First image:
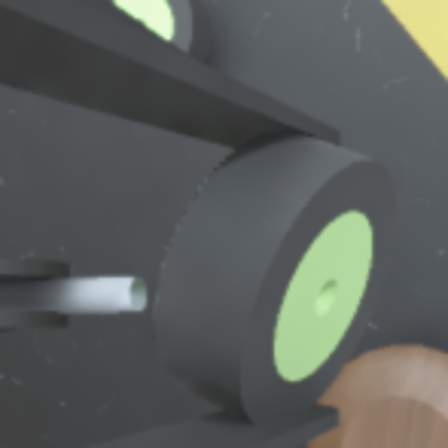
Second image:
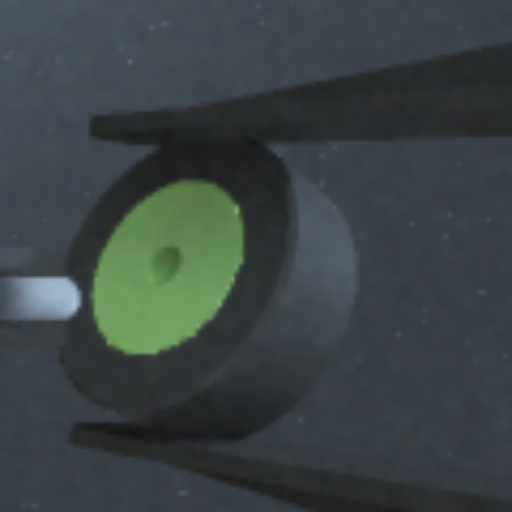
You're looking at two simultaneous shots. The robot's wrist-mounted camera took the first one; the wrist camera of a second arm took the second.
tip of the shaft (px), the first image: (138, 293)
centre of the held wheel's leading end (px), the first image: (242, 260)
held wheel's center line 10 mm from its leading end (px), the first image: (299, 285)
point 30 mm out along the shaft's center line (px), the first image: (322, 289)
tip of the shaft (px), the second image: (62, 298)
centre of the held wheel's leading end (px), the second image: (164, 265)
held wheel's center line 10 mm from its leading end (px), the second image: (208, 295)
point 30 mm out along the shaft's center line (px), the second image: (203, 298)
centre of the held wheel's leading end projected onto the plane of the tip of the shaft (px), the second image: (74, 262)
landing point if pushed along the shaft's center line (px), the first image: (131, 264)

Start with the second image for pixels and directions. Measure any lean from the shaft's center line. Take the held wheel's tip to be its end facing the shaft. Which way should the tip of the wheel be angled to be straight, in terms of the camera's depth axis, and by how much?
Toward the camera, 6°

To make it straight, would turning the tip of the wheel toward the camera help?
Yes

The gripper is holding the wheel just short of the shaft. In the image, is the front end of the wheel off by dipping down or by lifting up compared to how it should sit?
up

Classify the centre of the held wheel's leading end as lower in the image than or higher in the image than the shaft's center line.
higher

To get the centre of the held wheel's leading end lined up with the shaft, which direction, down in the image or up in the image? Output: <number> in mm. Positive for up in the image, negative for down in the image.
-4

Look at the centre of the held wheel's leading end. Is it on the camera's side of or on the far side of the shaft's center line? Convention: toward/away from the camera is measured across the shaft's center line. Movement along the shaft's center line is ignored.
camera's side
